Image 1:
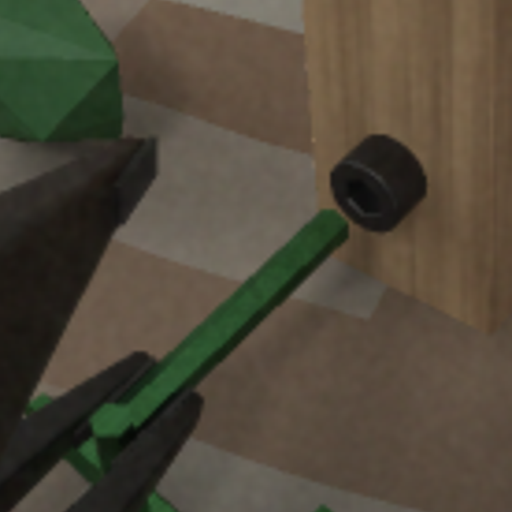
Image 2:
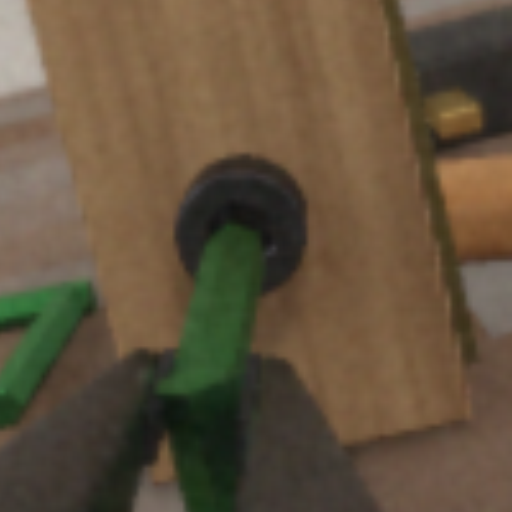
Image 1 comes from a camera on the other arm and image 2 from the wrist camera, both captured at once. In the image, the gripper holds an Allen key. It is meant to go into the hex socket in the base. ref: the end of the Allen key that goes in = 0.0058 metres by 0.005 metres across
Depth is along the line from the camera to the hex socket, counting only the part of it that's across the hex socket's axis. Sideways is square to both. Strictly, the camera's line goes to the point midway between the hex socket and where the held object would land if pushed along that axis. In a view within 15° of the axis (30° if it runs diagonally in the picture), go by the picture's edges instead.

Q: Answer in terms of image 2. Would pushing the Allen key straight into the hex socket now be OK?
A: Yes. It's lined up and straight, so guide it straight in.
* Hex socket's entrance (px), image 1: (362, 198)
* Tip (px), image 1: (336, 222)
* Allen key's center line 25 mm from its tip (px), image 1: (227, 326)
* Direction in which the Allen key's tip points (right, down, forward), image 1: [0.58, -0.50, 0.64]
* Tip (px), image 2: (236, 250)
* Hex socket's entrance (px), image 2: (240, 236)
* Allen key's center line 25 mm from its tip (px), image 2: (219, 327)
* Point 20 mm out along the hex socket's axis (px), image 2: (228, 292)
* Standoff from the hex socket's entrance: 7 mm
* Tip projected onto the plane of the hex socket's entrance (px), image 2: (239, 234)
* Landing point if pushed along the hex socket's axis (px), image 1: (362, 197)
